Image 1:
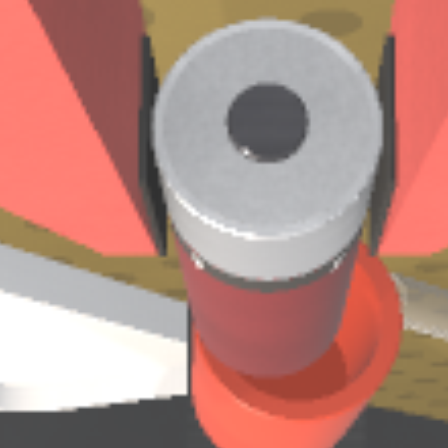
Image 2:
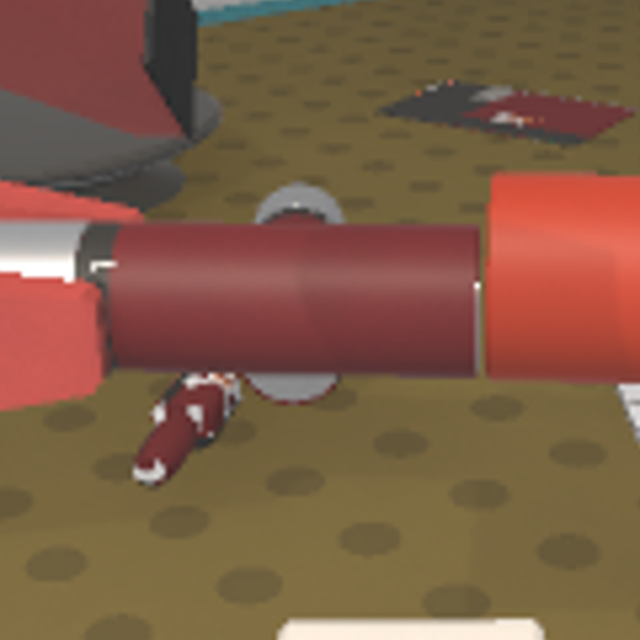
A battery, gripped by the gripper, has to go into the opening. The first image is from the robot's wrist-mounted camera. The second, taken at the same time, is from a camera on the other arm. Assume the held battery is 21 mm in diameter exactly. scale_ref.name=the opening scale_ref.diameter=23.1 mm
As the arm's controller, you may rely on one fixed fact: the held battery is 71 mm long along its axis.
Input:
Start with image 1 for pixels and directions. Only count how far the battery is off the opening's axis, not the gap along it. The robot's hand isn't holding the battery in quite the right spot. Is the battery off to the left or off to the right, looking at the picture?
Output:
It's off to the left.
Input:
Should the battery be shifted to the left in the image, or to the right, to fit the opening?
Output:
It should be shifted to the right.
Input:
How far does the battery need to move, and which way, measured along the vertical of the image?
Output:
1.9 mm toward the bottom
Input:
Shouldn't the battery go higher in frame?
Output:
No
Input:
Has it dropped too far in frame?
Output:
No
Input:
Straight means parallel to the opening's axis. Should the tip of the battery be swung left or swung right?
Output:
It should be swung left.
